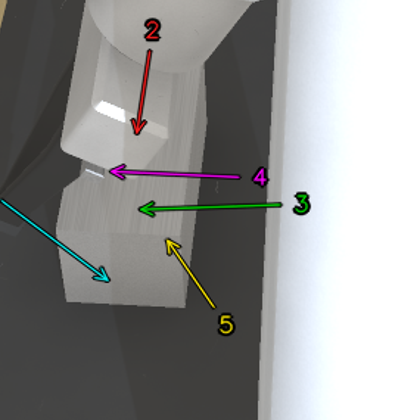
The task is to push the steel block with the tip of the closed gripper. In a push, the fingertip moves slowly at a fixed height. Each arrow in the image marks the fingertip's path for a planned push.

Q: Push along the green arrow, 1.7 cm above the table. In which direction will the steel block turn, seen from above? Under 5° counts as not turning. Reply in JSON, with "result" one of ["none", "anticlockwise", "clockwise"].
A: {"result": "clockwise"}
